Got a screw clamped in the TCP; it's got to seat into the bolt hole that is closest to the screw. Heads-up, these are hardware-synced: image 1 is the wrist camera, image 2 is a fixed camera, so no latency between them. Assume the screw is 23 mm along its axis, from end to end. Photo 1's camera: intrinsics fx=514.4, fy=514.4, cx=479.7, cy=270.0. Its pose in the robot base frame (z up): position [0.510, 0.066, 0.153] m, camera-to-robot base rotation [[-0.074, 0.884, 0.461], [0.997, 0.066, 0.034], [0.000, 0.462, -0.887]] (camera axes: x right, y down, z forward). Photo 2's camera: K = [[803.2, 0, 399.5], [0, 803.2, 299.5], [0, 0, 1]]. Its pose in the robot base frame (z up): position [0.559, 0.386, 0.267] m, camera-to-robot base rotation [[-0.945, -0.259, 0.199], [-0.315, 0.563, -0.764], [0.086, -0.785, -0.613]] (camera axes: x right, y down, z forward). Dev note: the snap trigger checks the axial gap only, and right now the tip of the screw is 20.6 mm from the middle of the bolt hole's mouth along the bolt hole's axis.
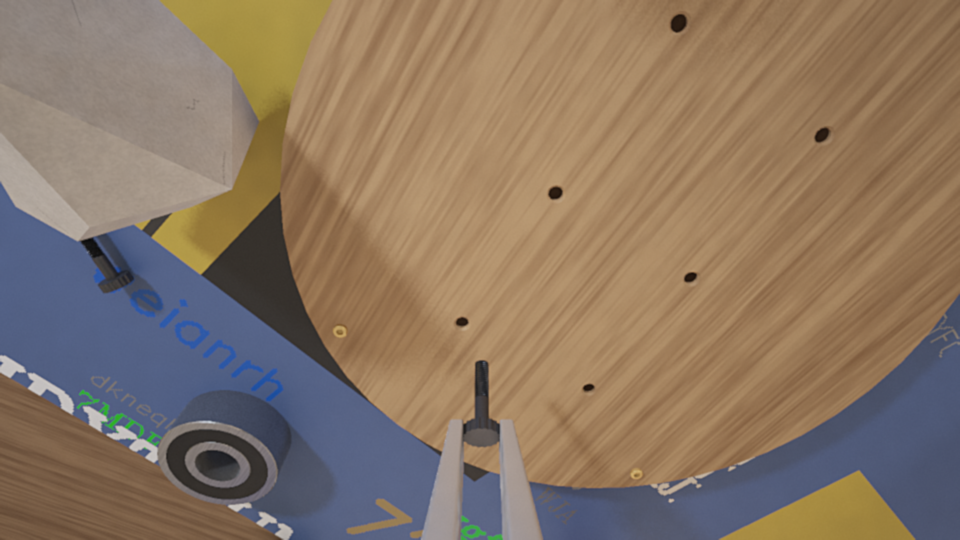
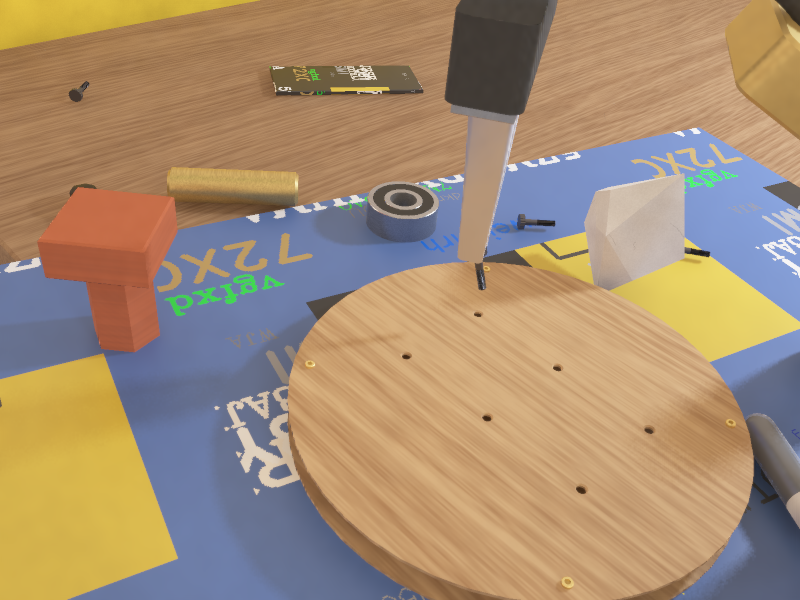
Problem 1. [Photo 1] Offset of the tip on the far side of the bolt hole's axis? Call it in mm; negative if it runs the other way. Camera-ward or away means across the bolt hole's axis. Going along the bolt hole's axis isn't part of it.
-0.4
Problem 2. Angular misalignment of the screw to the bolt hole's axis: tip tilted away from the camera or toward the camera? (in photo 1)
Toward
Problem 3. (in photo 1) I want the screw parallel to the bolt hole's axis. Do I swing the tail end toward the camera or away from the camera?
Toward
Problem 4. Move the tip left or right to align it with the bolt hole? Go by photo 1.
Left
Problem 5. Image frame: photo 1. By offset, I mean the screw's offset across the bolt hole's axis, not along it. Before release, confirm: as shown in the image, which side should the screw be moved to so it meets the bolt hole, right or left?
Left
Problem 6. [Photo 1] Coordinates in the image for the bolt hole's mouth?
[462, 323]
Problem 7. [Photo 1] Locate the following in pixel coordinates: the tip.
[481, 363]
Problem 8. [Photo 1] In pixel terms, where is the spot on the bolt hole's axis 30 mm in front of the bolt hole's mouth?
[458, 386]
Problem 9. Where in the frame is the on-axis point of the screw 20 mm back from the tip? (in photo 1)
[481, 427]
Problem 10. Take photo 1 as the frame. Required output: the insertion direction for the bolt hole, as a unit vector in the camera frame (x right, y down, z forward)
[0.00, -0.46, 0.89]
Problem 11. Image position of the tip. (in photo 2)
[482, 288]
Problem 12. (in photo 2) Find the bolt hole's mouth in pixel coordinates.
[477, 313]
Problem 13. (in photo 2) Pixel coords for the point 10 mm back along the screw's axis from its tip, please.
[479, 271]
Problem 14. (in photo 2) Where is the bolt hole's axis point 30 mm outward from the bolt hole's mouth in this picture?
[486, 265]
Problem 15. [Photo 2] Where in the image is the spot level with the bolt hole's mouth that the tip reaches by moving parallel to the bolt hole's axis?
[476, 321]
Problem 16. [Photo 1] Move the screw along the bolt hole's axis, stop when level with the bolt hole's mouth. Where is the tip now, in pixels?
[481, 323]
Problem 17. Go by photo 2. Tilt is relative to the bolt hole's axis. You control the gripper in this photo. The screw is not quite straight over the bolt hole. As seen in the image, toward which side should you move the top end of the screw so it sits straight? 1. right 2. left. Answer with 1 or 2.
1
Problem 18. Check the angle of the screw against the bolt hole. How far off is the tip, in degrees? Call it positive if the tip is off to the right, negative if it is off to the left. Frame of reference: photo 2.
+15.7°
